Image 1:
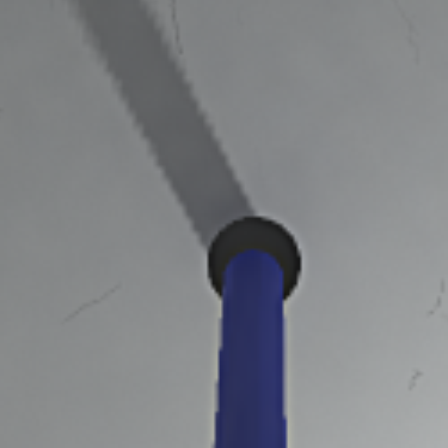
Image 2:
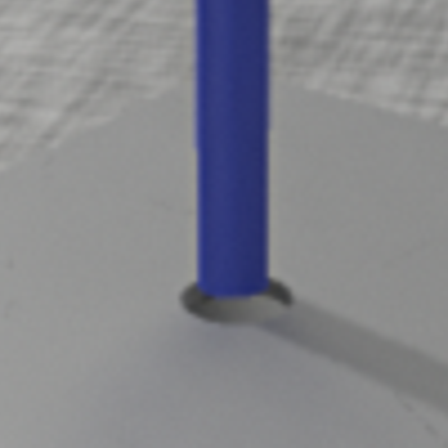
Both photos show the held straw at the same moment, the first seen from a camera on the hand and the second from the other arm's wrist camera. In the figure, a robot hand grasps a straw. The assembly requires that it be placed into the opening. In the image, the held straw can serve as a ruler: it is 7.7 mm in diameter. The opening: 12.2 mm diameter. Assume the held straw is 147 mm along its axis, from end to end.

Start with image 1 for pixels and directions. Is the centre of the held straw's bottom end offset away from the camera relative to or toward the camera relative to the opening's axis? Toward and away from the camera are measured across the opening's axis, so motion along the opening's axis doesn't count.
away
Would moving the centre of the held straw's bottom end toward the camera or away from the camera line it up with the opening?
toward
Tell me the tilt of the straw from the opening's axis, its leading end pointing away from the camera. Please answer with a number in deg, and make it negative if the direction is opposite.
0.0
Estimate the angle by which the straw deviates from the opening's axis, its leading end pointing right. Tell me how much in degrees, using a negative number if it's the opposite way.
0.2
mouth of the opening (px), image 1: [254, 265]
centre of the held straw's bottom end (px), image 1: [253, 280]
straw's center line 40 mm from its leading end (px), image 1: [250, 412]
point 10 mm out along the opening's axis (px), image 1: [253, 294]
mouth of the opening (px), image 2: [237, 298]
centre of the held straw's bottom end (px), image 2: [233, 282]
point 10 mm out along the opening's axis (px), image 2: [236, 213]
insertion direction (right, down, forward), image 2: [0.02, 0.91, 0.41]
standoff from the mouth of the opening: 1.1 mm
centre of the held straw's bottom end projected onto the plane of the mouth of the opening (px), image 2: [233, 292]
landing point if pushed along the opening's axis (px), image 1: [253, 277]
